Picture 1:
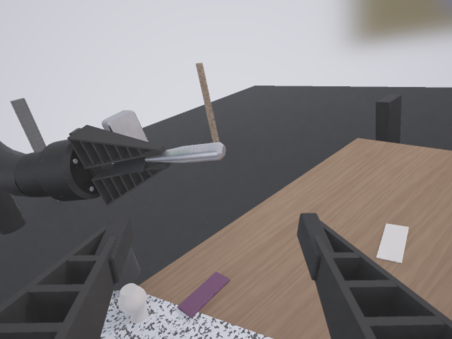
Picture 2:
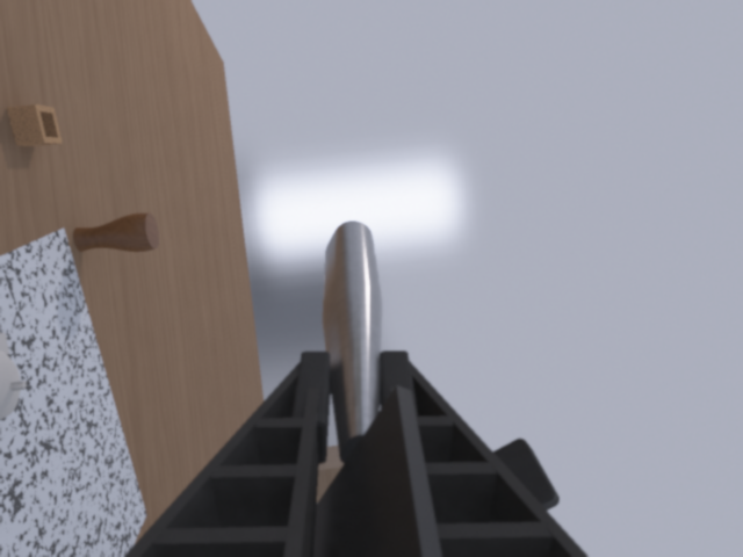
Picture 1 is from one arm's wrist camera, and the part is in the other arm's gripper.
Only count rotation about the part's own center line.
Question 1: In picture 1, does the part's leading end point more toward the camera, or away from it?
toward
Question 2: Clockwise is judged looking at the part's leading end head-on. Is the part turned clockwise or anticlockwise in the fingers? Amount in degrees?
26.7° anticlockwise
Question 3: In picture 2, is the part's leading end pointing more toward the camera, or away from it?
away
